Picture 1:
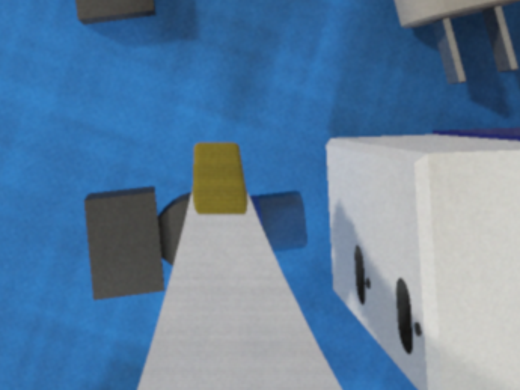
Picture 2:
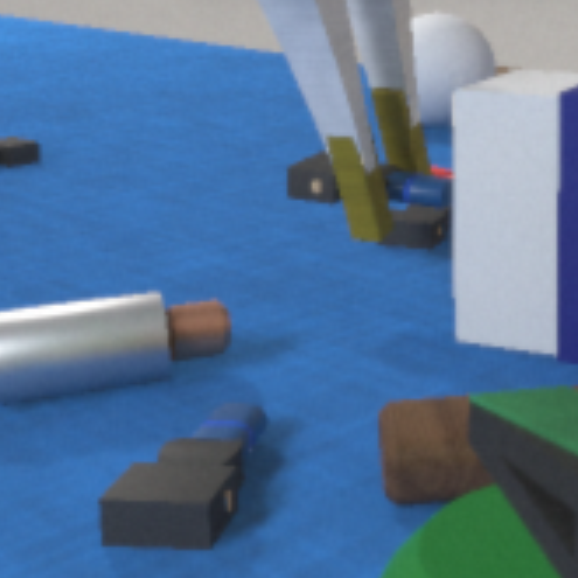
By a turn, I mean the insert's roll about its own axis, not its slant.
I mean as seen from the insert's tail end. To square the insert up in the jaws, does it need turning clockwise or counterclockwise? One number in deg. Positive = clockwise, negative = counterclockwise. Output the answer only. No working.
+17

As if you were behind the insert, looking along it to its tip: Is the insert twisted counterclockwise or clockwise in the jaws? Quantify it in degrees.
counterclockwise, 17°

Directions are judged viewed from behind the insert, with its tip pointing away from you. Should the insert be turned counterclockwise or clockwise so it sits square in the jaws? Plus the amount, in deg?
clockwise, 17°
